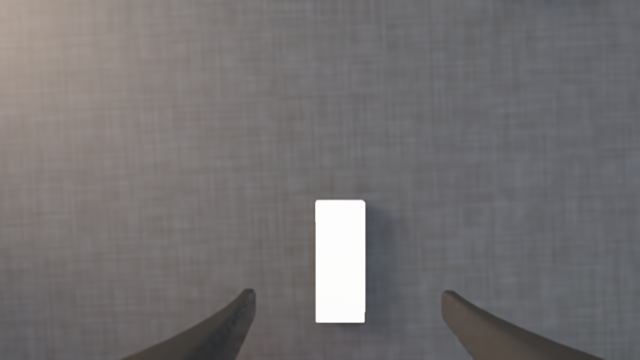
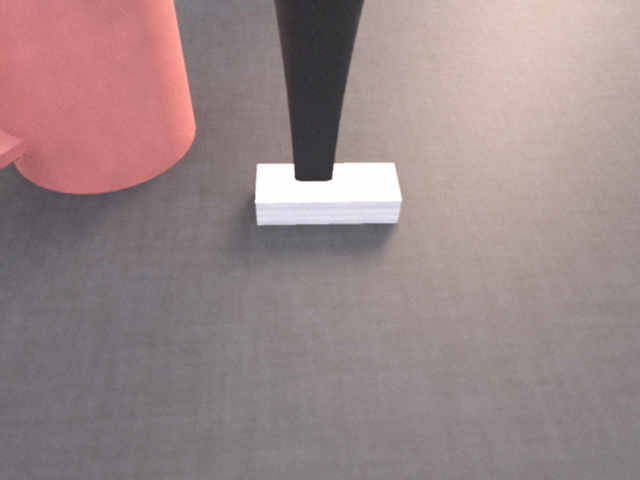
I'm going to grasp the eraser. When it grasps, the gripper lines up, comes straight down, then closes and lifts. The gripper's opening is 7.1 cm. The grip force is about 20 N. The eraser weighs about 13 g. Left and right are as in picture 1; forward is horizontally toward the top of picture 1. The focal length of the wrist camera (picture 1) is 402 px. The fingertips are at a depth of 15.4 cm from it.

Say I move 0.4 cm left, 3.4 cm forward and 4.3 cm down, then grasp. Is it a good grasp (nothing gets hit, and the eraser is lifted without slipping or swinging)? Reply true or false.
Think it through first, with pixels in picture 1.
Open fingertips: (261, 203) and (407, 204)
Their height above the table: 0.5 cm
Way in: clear.
The fingers overlap it by 0.7 cm from their tips.
Width at the pads: 2.2 cm
Once gripped, the pads press on it head-on.
Weight: about 13 g
Center of mass: (339, 259), 2.6 cm horizontally from the middle of where it's gripped
The pads can hold that.
Answer: true

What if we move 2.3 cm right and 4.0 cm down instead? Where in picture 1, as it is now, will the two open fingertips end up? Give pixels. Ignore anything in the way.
(317, 275) and (465, 276)

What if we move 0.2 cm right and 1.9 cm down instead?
(267, 287) and (432, 289)

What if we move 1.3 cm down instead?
(261, 292) and (431, 293)

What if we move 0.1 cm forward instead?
(255, 300) and (441, 301)

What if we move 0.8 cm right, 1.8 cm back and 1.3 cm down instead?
(279, 334) and (449, 335)

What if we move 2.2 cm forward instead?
(255, 246) and (441, 248)

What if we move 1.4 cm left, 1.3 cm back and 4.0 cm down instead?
(240, 302) and (387, 303)
